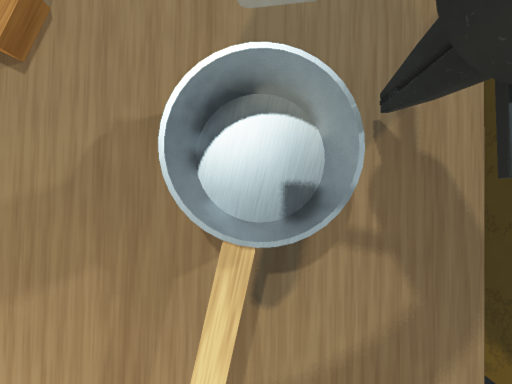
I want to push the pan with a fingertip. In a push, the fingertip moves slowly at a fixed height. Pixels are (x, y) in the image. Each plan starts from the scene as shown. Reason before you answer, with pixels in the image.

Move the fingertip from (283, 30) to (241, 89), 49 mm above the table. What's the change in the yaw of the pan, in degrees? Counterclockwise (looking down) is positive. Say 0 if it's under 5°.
Center of mass: (258, 161)
Looking along the push, its line passes 37 mm right of the center of mass.
Pushing on the right turns it counterclockwise.
Answer: 15

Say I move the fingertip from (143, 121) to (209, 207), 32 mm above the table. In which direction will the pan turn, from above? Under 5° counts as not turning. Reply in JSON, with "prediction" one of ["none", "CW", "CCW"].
Center of mass: (258, 161)
Looking along the push, its line passes 51 mm right of the center of mass.
Pushing on the right turns it counterclockwise.
Answer: {"prediction": "CCW"}

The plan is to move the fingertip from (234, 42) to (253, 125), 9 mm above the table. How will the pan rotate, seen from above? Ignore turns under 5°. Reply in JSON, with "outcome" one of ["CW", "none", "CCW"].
Center of mass: (258, 161)
Looking along the push, its line passes 3 mm left of the center of mass.
That leaves almost no lever to turn it.
Answer: {"outcome": "none"}

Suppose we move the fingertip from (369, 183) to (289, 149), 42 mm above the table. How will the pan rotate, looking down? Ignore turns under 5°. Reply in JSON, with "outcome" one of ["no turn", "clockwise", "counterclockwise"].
Center of mass: (258, 161)
Looking along the push, its line passes 15 mm right of the center of mass.
Pushing on the right turns it counterclockwise.
Answer: {"outcome": "counterclockwise"}

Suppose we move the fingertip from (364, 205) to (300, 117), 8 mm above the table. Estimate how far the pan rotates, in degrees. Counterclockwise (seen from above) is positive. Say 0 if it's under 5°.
Center of mass: (258, 161)
Looking along the push, its line passes 52 mm right of the center of mass.
Pushing on the right turns it counterclockwise.
Answer: 39
